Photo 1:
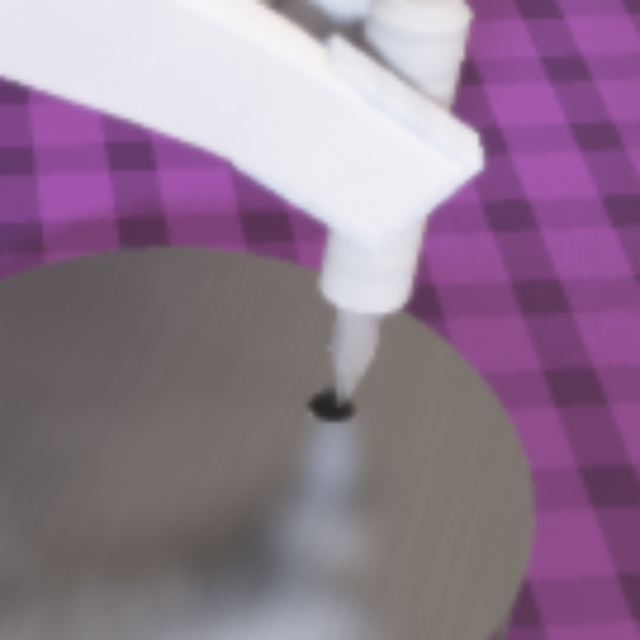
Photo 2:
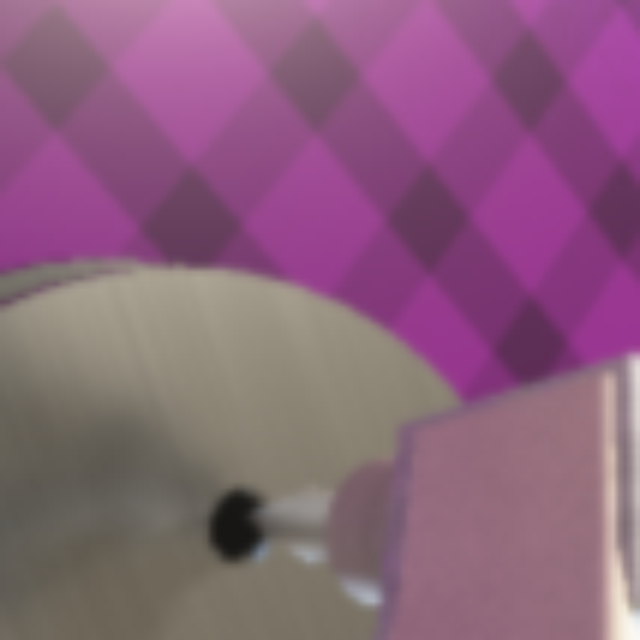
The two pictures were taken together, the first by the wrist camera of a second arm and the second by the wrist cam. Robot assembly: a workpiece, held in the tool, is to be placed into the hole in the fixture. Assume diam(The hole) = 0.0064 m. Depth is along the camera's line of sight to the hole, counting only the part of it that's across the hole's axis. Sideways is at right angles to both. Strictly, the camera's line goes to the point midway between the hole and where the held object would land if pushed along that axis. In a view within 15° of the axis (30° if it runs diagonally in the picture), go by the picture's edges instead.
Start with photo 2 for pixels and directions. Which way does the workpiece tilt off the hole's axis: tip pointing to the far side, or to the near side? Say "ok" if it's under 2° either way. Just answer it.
far side
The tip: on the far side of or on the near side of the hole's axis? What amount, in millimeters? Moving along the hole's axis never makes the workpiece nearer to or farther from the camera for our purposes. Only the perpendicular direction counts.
far side, 0.7 mm
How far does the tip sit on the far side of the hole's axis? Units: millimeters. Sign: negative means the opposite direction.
0.7
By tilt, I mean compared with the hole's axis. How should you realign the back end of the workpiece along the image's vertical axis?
Tilt it down
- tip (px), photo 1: (341,402)
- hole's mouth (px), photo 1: (332,403)
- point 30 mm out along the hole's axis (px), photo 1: (361,232)
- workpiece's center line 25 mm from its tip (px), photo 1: (371,251)
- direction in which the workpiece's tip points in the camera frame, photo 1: [-0.05, 0.69, 0.72]
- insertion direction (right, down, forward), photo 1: [-0.02, 0.62, 0.79]
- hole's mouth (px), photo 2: (242,527)
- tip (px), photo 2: (253,516)
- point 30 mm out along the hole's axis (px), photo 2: (469,589)
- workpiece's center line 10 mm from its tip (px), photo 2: (317,524)
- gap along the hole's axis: 0.2 mm
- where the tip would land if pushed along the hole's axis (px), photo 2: (252,516)
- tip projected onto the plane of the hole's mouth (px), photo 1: (341,403)
